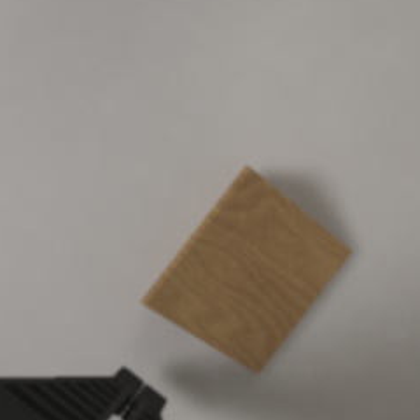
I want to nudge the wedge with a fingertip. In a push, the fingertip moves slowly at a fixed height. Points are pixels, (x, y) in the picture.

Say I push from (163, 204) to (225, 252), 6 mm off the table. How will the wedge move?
It slides along with almost no turn.

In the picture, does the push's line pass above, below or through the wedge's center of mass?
Through it

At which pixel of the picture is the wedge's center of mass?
(238, 263)

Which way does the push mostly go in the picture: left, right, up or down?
right
